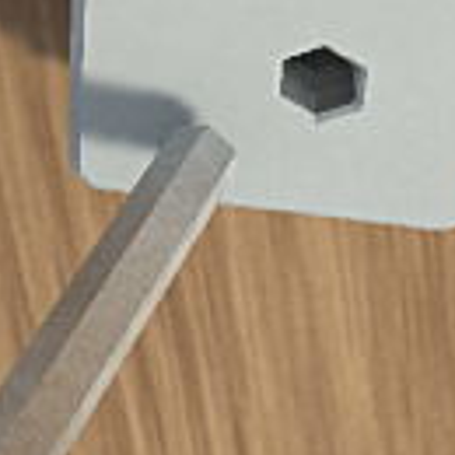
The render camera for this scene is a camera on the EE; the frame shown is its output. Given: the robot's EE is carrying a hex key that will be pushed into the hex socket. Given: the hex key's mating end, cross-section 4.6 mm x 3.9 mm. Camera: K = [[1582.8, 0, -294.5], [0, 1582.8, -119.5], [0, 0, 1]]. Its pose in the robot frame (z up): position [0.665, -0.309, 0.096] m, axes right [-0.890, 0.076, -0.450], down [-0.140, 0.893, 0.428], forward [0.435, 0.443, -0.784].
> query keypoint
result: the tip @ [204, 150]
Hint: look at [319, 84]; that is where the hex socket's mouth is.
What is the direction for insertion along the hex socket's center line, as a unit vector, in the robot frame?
[0.17, 0.00, -0.99]

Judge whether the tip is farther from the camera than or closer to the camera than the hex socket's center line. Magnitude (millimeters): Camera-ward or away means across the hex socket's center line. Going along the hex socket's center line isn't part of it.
farther, 4 mm

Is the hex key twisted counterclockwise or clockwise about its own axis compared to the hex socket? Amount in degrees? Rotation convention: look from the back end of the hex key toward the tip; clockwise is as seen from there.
clockwise, 4.3°

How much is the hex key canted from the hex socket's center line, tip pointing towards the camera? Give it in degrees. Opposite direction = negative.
+1.3

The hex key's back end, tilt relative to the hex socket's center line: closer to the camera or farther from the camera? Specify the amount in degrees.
farther, 1.3°

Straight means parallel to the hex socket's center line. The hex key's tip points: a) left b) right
b

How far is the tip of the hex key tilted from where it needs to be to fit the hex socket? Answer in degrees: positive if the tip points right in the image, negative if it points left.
+18.3°
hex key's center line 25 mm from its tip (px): [28, 426]
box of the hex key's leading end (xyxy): [172, 122, 238, 178]
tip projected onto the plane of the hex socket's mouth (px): [205, 131]
